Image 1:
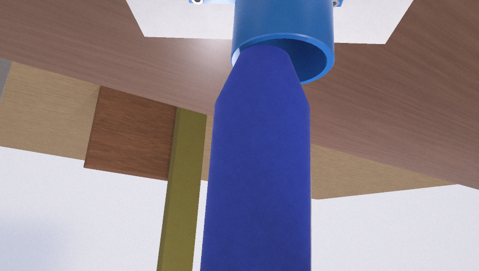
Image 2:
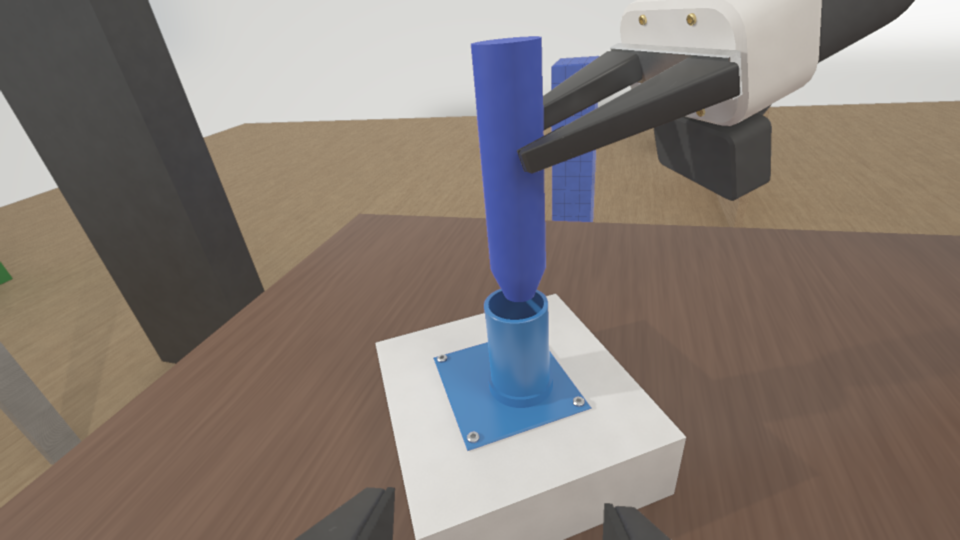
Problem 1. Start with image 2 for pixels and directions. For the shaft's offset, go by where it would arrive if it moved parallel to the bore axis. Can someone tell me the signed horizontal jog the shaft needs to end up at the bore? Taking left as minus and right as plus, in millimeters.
-2 mm
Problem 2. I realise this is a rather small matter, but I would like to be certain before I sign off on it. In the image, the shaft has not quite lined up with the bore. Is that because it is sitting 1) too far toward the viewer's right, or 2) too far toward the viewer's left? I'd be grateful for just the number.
1
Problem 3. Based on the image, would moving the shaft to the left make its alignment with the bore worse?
No
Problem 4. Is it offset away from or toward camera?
Away
